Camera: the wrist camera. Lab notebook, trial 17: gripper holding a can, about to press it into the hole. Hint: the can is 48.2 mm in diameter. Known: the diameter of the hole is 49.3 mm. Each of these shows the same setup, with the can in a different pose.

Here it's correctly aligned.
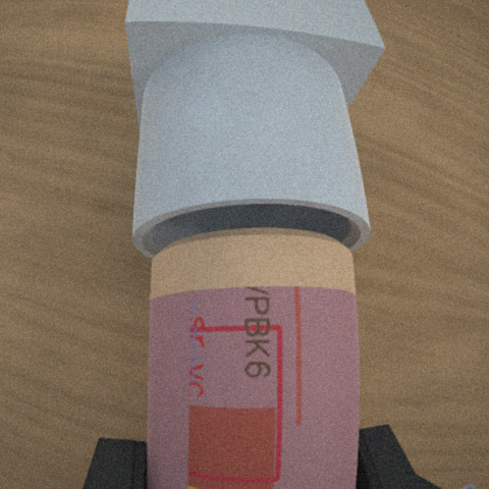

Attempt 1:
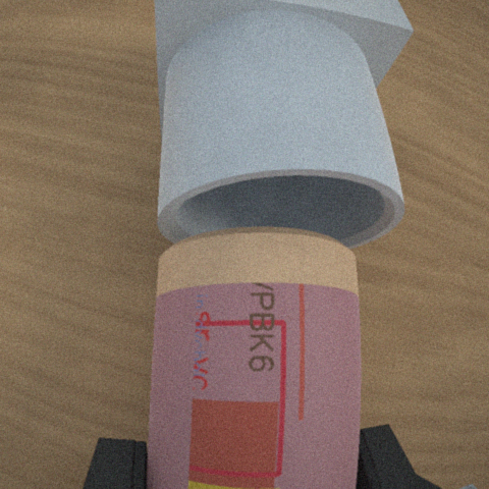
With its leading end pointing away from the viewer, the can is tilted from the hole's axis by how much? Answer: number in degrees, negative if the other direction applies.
+2
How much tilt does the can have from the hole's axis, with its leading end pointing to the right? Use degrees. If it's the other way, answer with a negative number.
+1
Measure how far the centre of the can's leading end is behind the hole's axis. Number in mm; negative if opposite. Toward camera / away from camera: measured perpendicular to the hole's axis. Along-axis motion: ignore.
+6.6

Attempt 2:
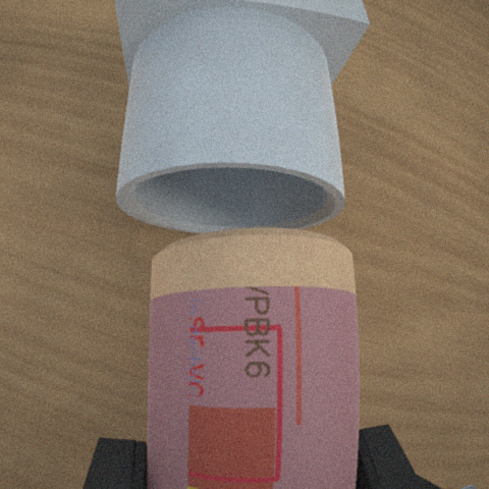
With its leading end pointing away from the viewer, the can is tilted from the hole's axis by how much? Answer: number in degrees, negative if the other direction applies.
+5
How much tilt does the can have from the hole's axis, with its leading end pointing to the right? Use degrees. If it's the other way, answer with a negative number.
-2
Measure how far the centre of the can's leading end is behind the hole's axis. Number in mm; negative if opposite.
-1.6
